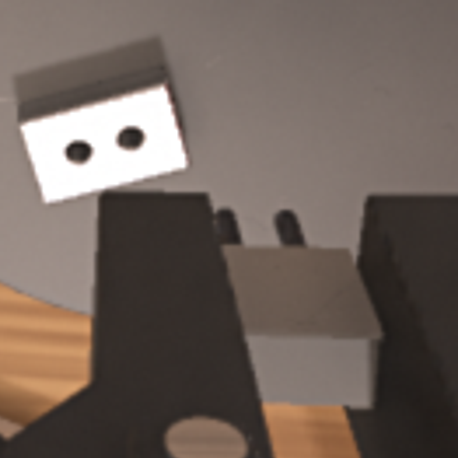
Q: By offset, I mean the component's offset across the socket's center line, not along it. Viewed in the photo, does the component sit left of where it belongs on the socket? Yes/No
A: No

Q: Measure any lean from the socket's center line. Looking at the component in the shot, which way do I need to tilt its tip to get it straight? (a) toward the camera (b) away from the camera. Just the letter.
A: a

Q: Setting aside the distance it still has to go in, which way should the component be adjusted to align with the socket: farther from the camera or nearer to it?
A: Farther

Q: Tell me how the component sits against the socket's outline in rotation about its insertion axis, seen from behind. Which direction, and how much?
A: Clockwise, 17 degrees
